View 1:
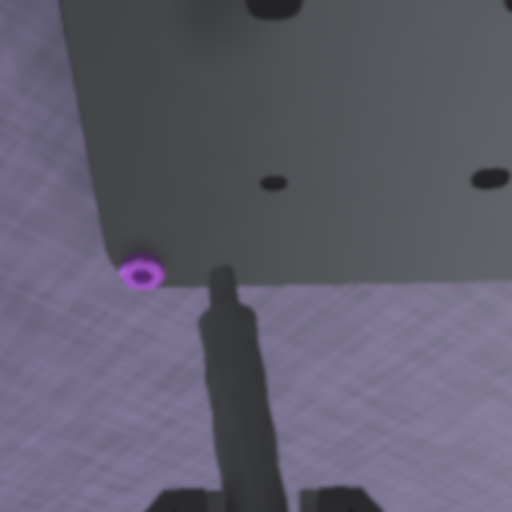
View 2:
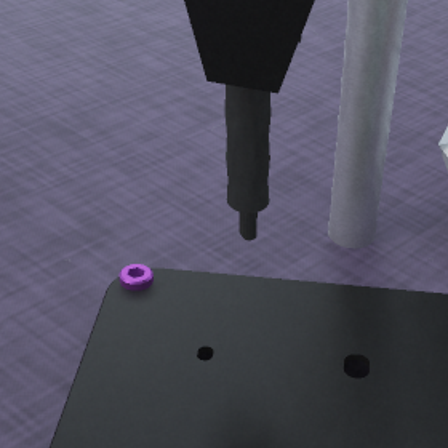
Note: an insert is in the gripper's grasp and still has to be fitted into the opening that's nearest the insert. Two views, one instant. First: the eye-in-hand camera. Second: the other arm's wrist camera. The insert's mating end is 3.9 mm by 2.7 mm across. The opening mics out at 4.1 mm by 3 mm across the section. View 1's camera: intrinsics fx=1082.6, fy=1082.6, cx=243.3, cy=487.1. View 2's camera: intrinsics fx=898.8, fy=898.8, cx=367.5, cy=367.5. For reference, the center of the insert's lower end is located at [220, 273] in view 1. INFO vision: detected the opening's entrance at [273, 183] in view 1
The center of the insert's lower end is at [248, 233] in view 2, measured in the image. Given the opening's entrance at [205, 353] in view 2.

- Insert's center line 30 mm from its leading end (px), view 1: [249, 471]
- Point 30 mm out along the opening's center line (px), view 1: [278, 347]
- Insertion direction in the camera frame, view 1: [-0.01, -0.86, 0.51]
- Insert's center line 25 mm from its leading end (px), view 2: [247, 115]
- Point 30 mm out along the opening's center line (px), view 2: [202, 222]
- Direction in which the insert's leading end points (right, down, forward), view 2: [-0.10, 0.65, 0.75]
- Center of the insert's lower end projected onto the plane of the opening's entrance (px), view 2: [246, 332]
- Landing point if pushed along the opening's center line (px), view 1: [221, 146]

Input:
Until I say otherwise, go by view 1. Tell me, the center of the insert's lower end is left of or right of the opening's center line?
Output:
Left

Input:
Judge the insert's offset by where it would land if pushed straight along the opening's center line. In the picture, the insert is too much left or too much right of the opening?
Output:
Too much left

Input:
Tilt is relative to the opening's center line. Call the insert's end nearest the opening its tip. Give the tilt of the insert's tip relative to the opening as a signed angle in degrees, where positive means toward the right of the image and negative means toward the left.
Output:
-7°

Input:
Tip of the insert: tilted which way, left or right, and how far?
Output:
7° to the left

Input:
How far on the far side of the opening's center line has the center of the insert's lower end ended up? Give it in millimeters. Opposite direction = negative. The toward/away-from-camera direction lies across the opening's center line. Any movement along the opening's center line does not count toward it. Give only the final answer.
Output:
-7.0

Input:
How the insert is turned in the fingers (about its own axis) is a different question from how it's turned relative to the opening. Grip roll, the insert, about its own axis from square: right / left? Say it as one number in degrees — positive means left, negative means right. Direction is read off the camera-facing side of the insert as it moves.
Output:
30

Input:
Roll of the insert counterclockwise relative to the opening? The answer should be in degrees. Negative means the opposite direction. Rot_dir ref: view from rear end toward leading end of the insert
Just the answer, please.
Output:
30
